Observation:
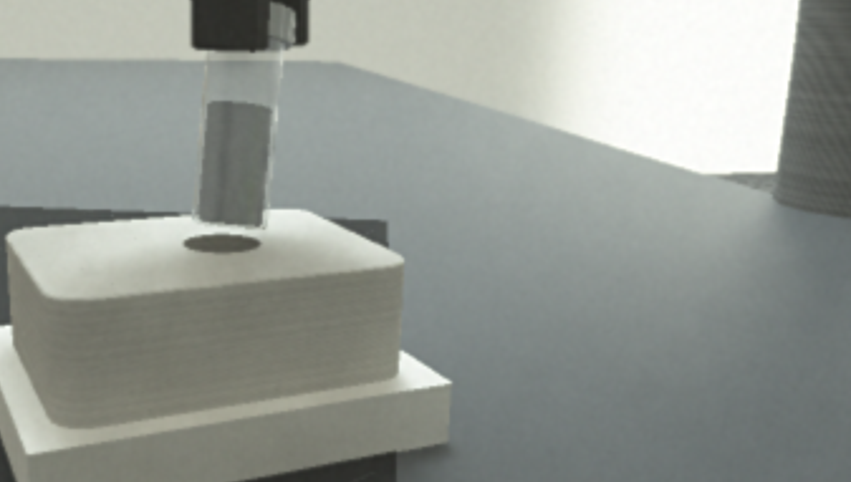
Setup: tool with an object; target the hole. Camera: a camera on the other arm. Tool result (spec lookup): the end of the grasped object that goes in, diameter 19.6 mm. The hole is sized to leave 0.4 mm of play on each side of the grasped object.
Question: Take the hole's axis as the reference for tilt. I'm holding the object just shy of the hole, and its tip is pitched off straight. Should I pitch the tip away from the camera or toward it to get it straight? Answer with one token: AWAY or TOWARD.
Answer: AWAY

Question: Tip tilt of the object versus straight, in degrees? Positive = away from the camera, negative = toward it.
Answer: -14°

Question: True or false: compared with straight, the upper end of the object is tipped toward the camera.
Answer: False

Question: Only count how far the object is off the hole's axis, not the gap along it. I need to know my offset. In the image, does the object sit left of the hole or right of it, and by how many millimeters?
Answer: Right of it, 2 mm

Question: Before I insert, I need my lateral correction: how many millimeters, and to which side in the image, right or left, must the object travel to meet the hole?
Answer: 2 mm, left

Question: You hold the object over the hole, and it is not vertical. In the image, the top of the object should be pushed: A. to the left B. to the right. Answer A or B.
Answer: A

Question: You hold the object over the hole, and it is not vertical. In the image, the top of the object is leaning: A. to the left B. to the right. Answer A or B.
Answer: B
